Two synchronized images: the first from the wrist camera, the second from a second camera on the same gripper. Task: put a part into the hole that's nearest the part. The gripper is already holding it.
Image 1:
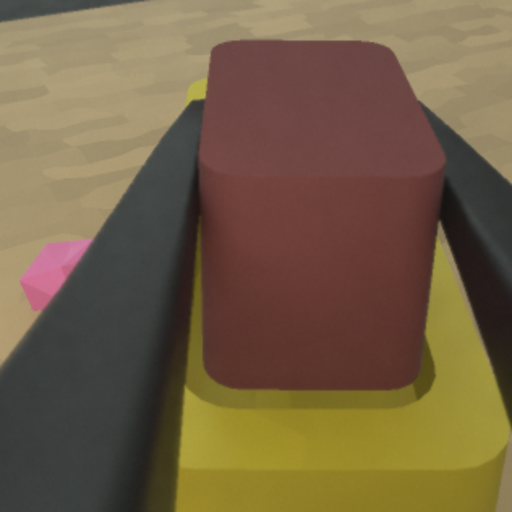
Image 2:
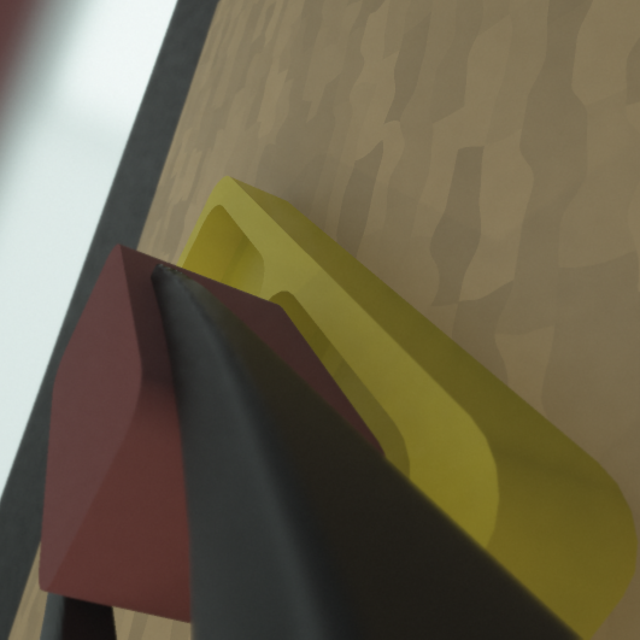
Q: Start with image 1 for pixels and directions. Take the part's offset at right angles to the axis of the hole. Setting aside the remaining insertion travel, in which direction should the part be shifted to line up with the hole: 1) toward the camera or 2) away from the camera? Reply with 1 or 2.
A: 2
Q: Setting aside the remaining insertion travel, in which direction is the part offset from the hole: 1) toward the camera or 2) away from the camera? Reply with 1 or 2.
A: 1
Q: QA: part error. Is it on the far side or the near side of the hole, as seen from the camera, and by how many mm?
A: Near side, 1.8 mm
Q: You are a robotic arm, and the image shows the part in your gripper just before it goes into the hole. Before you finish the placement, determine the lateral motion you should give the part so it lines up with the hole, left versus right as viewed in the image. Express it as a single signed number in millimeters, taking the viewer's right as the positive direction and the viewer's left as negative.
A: -0.8 mm
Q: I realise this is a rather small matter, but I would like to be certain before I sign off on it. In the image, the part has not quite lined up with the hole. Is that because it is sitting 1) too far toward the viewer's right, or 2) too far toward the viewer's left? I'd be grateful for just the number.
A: 1
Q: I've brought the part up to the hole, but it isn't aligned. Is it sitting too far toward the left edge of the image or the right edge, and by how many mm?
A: The right edge, 0.8 mm
